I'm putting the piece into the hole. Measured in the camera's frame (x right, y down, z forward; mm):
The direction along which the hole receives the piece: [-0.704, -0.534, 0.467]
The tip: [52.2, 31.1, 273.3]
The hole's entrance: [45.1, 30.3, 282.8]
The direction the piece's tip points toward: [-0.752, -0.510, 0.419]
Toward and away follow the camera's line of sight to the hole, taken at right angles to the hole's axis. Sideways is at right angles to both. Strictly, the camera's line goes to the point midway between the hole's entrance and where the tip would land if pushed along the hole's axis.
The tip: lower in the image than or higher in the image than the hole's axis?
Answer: Higher

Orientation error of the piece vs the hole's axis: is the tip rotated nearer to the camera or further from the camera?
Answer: Nearer

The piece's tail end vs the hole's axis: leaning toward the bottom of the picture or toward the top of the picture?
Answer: Up

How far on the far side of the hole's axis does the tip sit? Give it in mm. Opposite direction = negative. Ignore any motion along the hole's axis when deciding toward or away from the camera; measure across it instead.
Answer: -5.4
